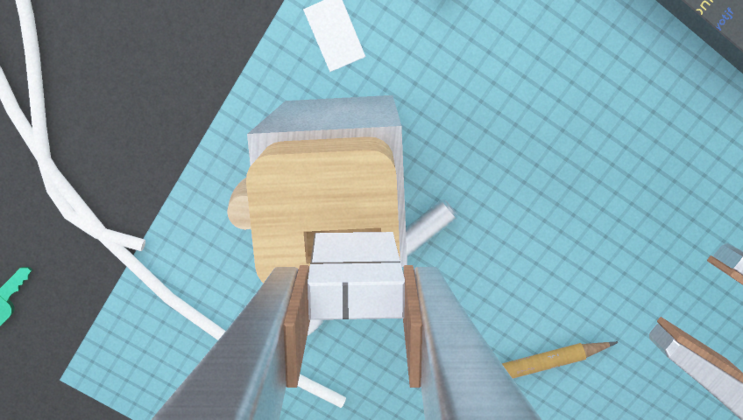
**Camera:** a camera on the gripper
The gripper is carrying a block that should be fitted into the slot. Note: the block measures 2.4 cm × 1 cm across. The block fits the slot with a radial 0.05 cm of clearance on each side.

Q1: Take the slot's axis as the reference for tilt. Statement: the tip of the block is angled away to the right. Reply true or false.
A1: false

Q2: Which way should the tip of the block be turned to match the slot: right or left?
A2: Right

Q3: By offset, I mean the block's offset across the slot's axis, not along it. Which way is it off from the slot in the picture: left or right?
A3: Right

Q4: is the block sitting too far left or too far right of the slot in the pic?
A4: too far right

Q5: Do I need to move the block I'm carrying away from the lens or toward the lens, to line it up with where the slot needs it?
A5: I need to move it away from the lens.

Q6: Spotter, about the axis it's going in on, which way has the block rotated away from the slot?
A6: Clockwise

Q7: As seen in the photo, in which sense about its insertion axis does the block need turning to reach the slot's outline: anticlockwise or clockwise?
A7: anticlockwise
